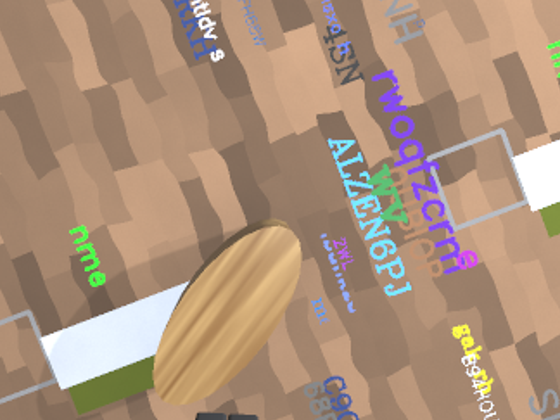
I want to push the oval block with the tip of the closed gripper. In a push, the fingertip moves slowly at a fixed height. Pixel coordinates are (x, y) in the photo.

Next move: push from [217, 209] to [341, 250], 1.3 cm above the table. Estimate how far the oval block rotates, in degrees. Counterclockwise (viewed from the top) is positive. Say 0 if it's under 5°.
-24
